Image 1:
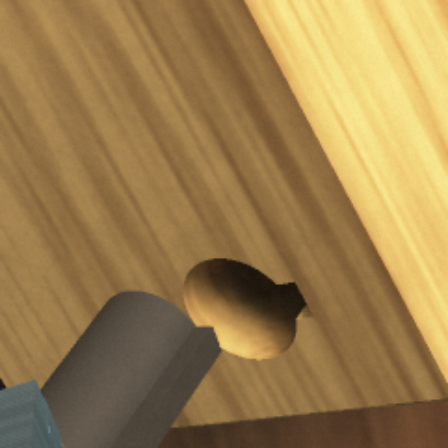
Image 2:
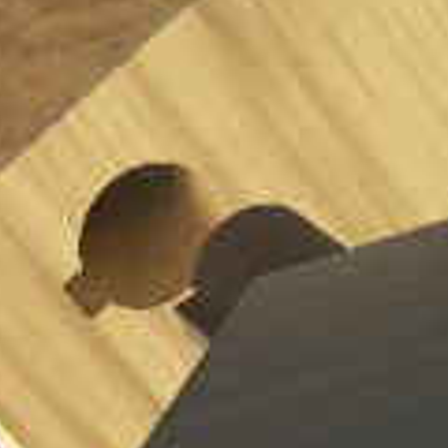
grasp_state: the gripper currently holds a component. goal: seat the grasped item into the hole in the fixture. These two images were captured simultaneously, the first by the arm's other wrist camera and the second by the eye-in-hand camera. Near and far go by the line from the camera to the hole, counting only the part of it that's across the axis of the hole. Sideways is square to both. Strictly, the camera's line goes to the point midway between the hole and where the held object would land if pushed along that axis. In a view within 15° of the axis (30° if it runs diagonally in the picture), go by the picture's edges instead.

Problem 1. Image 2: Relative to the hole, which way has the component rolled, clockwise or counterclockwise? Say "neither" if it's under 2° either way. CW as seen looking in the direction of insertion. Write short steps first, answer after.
Across its tip, its midline runs from (189, 315) to (325, 227)
Matched to the hole, that would run from (196, 326) to (318, 215)
So it's rolled about 11° clockwise
Answer: clockwise
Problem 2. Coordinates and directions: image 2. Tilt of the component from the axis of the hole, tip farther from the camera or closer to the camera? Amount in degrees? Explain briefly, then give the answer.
If it were straight, the component would be seen about 33° from end-on
It's seen about 33° from end-on
Its back end leans 33 - 33 = 0°
Answer: 0°
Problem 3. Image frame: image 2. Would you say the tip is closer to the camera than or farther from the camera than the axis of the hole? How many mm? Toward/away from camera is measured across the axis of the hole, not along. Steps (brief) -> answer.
Image 2: tip at (257, 270), hole at (150, 235)
Image 1: tip at (151, 337), hole at (239, 309)
Let g be the gap along the axis, d the offset away from image 2's camera, and s the offset downward in image 2
s ≈ -2.2 mm
In image 2 it looks 6.6 mm out along the axis: 0.51 g + 0.86 d + 0.01 s = 6.6
In image 1 it looks 5.6 mm out along the axis: 0.73 g - 0.25 d - 0.64 s = 5.6
Solving: g = 7.0 mm, d = 3.6 mm
Answer: farther, 3.6 mm
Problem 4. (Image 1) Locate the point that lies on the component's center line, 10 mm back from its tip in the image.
(92, 419)
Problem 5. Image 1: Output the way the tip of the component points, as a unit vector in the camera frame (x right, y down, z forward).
[0.49, -0.53, 0.69]
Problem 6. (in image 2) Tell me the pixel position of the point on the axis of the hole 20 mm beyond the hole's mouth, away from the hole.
(295, 345)
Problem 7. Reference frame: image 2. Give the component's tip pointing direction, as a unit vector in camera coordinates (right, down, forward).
[-0.49, -0.21, 0.85]
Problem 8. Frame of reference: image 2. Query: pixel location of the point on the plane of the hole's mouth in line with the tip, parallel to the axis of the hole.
(209, 235)
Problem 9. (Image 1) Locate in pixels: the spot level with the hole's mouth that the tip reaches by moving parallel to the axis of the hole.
(192, 283)
